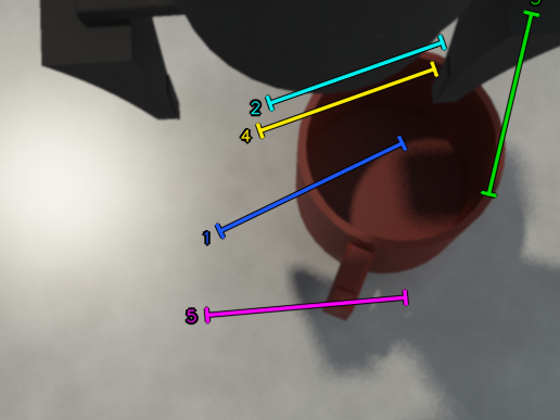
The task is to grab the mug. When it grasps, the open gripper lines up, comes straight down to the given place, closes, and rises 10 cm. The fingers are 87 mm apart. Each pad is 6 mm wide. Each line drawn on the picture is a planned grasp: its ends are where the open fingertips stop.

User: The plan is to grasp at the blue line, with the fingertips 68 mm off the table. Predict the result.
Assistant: It's held firmly, and lifts cleanly.
